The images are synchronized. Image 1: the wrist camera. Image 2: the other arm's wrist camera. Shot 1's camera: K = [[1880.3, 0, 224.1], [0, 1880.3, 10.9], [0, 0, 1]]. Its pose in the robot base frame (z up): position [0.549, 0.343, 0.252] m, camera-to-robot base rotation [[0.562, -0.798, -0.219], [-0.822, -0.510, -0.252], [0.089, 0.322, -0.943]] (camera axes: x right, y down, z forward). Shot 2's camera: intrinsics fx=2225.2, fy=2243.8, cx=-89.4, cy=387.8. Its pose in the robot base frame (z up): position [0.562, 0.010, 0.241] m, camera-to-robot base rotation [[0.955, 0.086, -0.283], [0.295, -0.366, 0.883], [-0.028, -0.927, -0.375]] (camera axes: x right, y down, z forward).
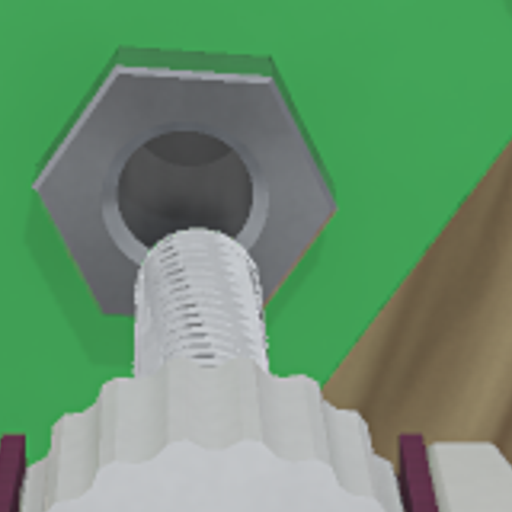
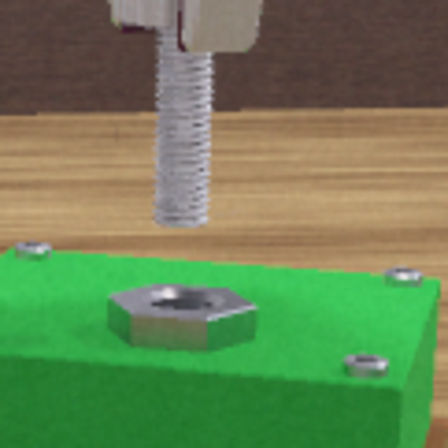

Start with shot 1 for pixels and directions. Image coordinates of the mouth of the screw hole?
[184, 200]
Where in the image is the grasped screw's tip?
[197, 282]
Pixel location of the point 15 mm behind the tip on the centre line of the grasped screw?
[203, 397]
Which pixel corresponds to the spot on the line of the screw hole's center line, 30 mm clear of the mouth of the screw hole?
[173, 400]
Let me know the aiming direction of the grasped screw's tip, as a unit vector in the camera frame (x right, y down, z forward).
[-0.04, -0.29, 0.96]
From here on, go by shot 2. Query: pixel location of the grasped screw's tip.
[180, 222]
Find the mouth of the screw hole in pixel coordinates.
[182, 299]
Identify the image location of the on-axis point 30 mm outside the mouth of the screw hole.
[190, 87]
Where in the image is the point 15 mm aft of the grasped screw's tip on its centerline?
[183, 116]
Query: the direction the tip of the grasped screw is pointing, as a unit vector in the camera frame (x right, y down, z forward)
[0.01, 0.95, 0.32]
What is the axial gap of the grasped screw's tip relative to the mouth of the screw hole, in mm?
11.4
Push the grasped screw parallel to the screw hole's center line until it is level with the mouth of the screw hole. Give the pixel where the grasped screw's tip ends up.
[177, 301]
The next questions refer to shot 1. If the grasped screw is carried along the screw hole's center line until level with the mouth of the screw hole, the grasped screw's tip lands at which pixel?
[199, 216]
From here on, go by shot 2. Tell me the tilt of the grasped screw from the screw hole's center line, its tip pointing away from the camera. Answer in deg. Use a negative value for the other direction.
2
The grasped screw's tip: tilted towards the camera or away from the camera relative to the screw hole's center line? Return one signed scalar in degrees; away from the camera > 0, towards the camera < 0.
2
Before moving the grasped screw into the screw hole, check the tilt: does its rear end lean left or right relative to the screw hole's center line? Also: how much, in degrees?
1 degree left
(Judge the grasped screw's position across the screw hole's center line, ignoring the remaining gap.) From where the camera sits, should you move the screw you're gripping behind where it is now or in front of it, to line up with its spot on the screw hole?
Behind
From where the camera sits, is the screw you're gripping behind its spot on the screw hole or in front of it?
In front
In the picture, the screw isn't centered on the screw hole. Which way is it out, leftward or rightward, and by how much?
Leftward, 0.7 mm
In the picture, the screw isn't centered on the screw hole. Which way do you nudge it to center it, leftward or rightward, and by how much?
Rightward, 0.7 mm
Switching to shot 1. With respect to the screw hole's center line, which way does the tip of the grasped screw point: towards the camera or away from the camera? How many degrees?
1 degree towards
